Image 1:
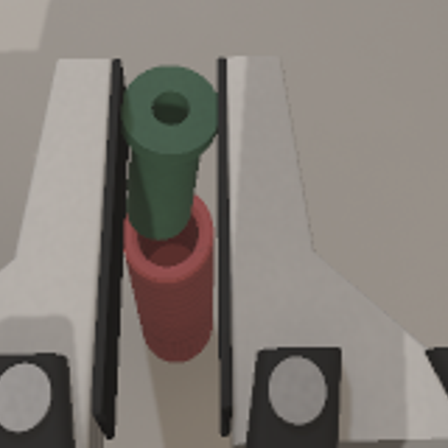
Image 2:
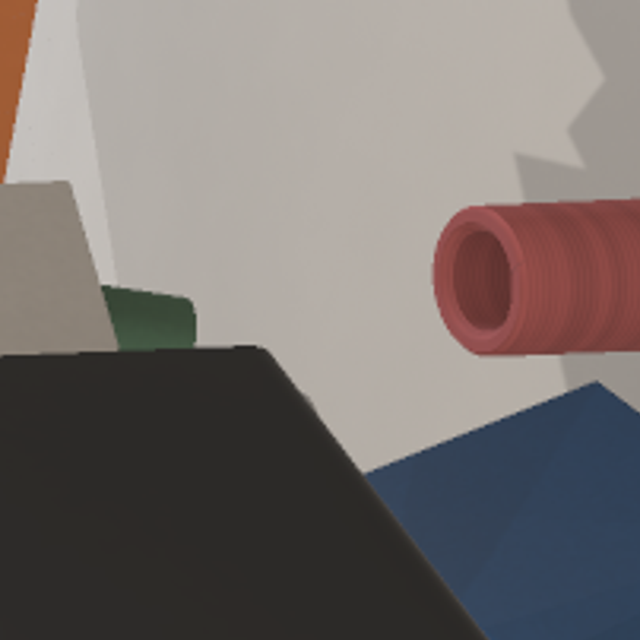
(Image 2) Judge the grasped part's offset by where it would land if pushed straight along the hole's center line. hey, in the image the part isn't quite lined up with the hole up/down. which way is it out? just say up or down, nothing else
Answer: down
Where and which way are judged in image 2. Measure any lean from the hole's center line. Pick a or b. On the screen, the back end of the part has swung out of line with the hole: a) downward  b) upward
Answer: b
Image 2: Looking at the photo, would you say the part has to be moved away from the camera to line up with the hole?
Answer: Yes
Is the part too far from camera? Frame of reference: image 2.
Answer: No
